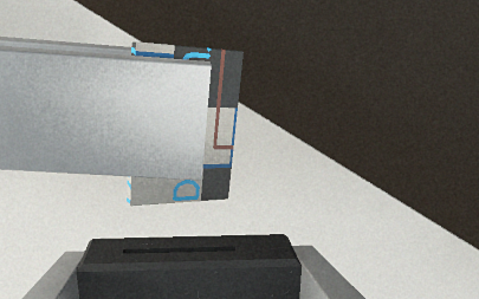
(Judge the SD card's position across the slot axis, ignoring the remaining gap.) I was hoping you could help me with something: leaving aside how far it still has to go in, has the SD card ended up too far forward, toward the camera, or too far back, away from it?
back

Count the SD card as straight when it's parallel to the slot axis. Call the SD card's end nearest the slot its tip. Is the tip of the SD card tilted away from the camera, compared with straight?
No

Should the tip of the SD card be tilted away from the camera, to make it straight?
Yes

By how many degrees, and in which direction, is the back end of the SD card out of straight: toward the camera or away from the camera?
3°, away from the camera

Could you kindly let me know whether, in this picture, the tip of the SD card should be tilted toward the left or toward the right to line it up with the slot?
The tip should be tilted toward the right.

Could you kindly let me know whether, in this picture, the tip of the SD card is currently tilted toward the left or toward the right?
The tip is tilted toward the left.

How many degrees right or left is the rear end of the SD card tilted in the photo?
6° right.
